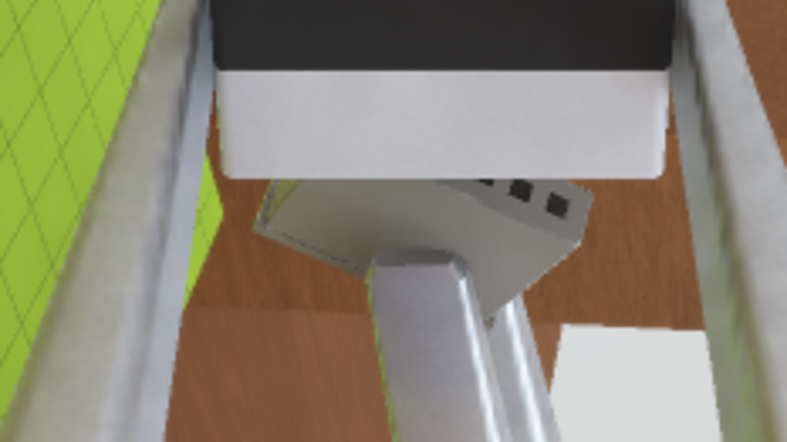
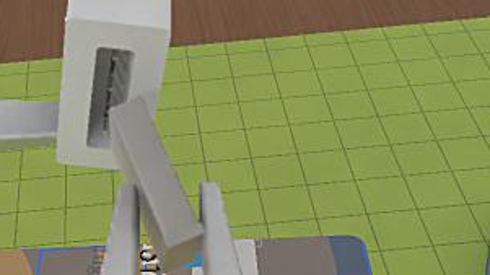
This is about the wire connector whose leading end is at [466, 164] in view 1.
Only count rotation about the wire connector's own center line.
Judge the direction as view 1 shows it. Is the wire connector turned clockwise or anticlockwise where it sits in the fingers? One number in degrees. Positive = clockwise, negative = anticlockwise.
-3
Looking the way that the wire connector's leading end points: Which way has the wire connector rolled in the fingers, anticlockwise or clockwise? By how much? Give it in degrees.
3° clockwise
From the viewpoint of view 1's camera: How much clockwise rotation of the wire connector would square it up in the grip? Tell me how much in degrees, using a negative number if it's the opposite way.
3
